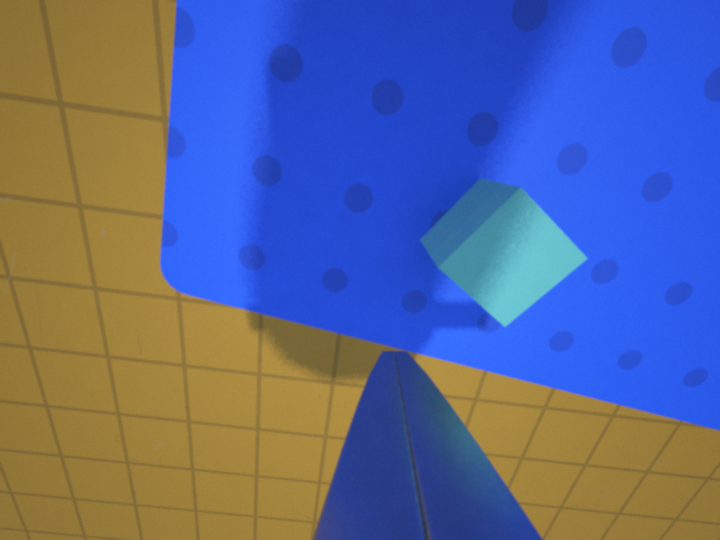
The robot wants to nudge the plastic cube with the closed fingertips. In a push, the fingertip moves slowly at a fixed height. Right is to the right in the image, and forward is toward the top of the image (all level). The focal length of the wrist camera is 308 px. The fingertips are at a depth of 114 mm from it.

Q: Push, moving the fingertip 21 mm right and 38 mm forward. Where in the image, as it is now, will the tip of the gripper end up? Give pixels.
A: [463, 265]

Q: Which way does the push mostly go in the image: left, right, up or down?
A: up

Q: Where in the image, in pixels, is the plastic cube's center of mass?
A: [491, 247]

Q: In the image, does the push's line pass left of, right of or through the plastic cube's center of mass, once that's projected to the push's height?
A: Left of it

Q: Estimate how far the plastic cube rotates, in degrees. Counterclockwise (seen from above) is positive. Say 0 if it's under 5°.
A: -22

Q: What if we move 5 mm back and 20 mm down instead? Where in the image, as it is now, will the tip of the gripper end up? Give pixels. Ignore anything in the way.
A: [388, 341]

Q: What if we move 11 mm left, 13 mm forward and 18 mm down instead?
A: [364, 307]

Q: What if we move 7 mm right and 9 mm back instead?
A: [410, 379]
